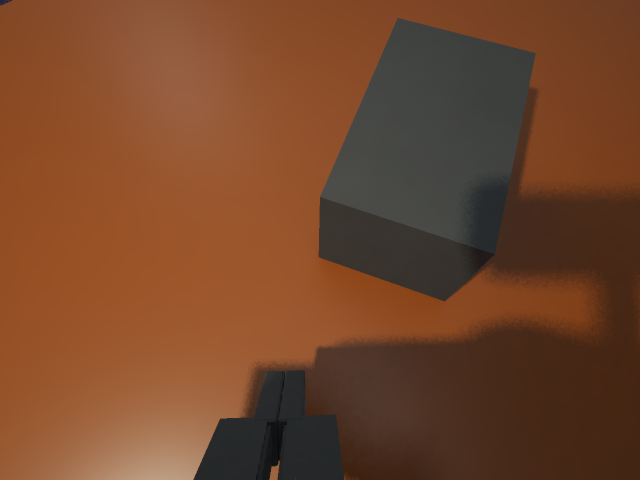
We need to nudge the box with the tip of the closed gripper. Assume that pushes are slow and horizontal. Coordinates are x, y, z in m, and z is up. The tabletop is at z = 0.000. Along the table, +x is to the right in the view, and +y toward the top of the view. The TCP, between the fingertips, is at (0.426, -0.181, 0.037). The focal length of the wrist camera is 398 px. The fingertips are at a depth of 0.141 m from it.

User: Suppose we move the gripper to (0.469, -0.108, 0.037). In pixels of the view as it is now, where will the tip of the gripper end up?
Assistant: (392, 208)

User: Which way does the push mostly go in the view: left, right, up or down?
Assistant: up

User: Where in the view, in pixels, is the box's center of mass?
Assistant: (421, 160)

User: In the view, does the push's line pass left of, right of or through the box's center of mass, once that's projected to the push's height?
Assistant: Through it

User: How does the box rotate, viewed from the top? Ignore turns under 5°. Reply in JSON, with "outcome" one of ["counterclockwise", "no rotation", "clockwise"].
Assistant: {"outcome": "no rotation"}
